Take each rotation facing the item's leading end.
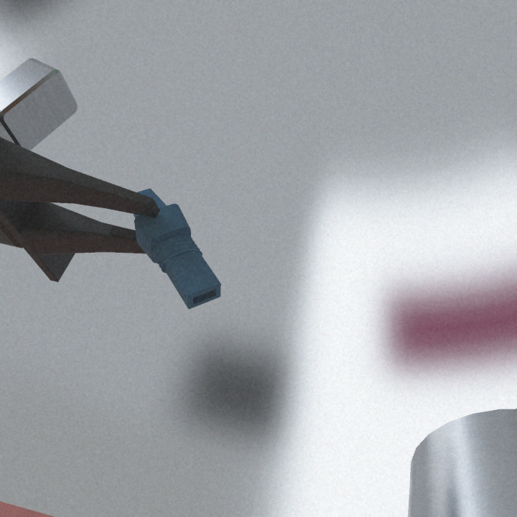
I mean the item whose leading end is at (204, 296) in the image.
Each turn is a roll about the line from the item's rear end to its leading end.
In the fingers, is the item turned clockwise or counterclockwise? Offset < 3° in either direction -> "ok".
clockwise
